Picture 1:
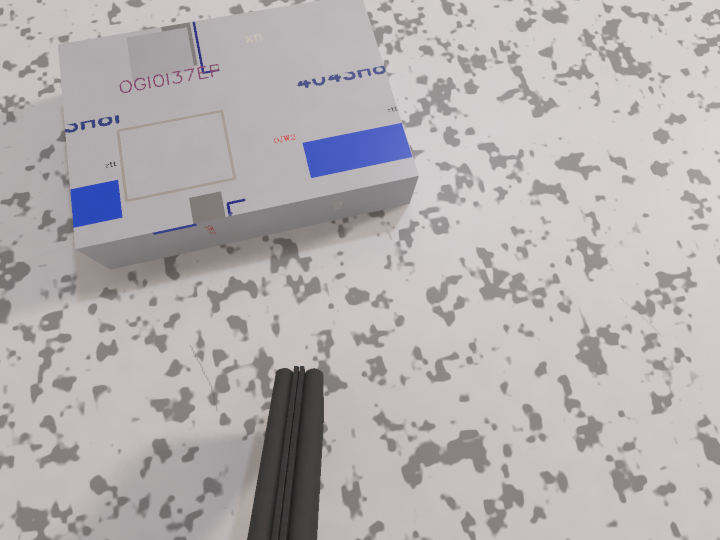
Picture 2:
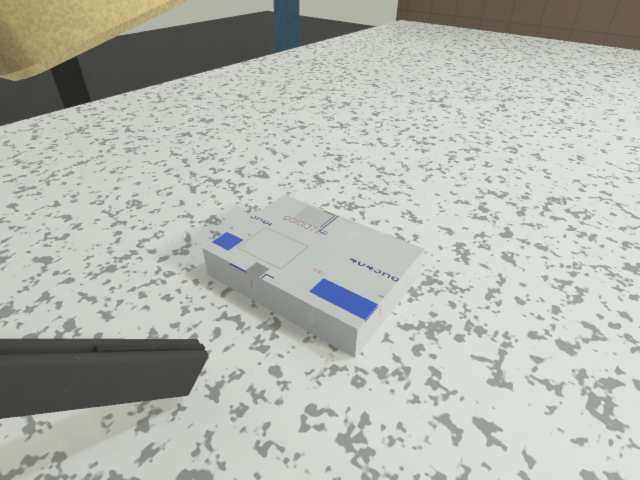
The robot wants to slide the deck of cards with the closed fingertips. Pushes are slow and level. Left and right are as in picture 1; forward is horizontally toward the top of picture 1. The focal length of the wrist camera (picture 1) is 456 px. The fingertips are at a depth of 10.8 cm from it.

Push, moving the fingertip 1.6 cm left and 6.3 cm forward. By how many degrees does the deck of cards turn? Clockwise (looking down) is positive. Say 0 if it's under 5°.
0
